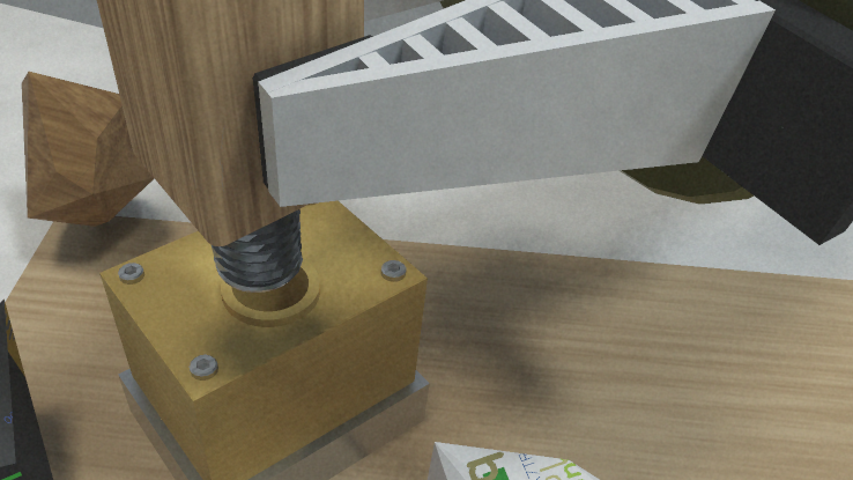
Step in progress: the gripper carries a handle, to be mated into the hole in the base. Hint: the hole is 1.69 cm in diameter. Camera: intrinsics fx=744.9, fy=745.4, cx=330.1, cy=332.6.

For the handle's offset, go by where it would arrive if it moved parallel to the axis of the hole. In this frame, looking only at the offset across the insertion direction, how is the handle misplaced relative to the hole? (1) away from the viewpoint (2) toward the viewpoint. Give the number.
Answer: 2
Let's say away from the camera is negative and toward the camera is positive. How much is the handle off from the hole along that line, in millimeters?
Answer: +18 mm
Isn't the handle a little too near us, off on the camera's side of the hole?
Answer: Yes
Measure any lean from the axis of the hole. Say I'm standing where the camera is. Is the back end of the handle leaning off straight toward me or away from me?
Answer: Toward
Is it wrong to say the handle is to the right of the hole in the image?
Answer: Yes
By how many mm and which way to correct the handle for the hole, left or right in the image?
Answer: 2 mm right
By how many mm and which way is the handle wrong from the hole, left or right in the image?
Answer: 2 mm left
